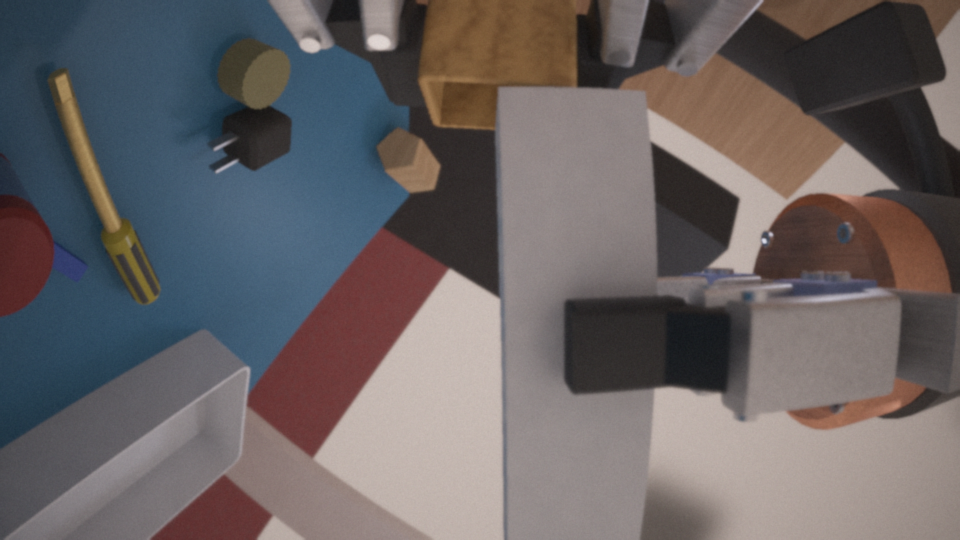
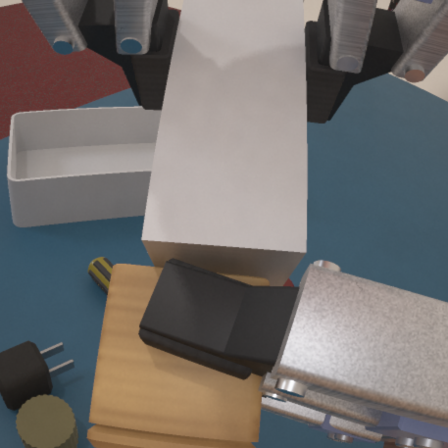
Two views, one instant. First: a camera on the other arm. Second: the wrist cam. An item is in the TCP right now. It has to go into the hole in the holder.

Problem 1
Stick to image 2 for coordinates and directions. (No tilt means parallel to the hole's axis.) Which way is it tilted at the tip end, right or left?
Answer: right
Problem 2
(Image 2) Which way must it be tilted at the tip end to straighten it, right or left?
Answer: left
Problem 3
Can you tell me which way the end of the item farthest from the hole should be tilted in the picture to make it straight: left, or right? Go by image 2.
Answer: Right
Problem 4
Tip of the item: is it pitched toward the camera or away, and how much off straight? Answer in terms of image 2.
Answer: Away, 5°
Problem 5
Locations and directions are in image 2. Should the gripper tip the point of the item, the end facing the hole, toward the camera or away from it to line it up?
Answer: Toward the camera
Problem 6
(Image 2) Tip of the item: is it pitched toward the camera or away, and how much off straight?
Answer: Away, 5°
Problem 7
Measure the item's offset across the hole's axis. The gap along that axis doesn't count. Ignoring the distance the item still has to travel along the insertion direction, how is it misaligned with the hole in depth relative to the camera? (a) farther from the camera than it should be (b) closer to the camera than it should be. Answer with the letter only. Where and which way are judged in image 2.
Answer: b
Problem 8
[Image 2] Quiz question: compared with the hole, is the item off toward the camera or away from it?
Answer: Toward it
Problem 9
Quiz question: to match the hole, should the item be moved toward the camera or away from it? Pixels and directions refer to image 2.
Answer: Away from it
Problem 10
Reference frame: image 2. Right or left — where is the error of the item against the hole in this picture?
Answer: Right
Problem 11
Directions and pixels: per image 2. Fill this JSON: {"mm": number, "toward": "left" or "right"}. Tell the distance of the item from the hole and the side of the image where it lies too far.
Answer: {"mm": 5.9, "toward": "right"}
